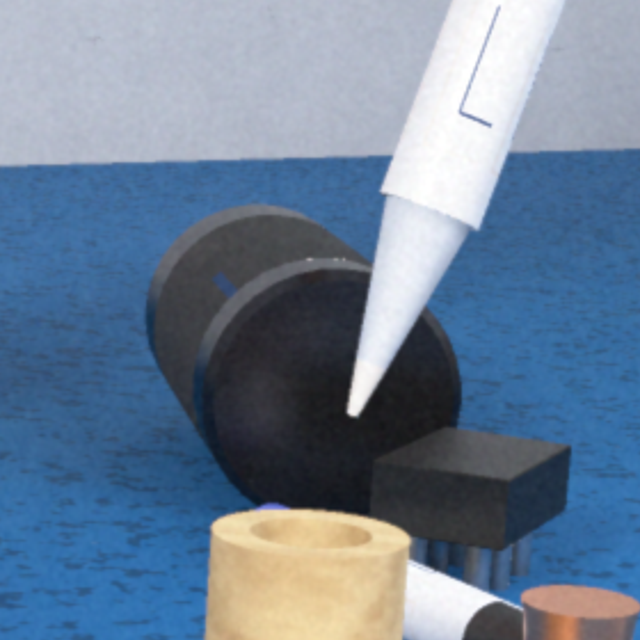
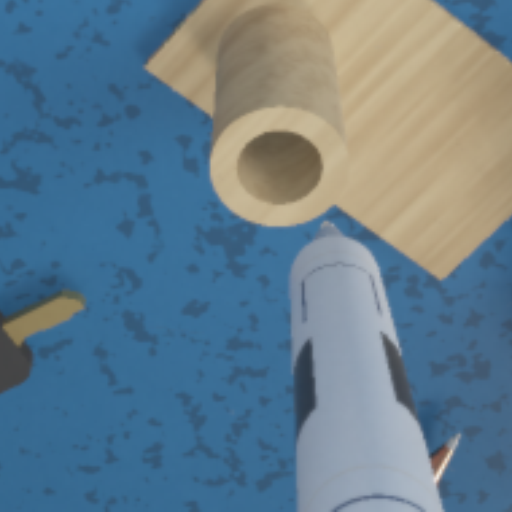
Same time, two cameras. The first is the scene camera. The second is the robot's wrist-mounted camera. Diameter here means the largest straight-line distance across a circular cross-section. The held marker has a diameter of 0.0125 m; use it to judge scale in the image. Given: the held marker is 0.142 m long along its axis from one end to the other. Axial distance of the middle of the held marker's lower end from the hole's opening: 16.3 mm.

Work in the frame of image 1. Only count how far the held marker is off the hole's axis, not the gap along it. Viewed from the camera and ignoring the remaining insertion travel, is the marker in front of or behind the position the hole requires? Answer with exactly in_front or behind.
in_front
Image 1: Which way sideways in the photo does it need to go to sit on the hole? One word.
left
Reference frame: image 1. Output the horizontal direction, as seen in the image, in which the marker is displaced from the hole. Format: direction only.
right
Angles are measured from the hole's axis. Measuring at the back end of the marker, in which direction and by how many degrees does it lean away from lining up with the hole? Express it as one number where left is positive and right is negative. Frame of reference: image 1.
-17°
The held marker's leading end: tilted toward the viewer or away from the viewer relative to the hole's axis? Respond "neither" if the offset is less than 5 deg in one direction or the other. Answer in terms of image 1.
Toward
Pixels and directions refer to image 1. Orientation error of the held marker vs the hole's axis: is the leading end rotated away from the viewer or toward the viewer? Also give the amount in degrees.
11 deg toward
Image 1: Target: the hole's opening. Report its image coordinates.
(311, 533)
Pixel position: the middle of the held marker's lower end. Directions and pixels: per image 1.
(352, 415)
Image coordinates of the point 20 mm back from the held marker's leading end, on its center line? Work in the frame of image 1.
(411, 257)
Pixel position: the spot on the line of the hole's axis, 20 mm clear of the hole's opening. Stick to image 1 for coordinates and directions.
(321, 372)
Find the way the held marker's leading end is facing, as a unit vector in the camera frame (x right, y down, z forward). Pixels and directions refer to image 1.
[-0.35, 0.94, 0.01]
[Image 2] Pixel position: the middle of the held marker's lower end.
(326, 224)
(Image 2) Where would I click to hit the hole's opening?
(279, 167)
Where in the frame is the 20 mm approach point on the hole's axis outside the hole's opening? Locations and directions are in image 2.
(282, 241)
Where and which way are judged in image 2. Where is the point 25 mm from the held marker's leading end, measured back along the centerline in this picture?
(334, 279)
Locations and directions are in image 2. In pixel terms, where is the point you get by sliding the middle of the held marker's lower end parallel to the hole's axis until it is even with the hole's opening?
(320, 165)
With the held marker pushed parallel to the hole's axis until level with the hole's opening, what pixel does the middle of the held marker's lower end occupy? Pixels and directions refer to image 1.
(342, 547)
